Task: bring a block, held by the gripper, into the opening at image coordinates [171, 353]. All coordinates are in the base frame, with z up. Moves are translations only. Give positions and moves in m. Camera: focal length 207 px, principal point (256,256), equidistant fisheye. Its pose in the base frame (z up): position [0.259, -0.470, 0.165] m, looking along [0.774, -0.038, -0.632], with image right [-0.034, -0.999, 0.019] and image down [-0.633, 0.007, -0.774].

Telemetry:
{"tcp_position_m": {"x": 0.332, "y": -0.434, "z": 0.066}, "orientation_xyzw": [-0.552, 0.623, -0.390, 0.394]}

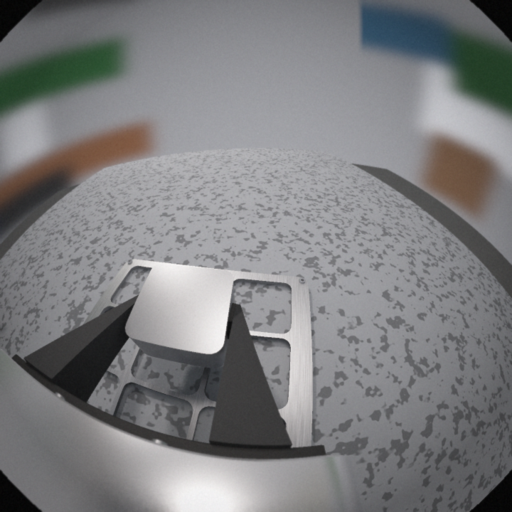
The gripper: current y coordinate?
-0.434
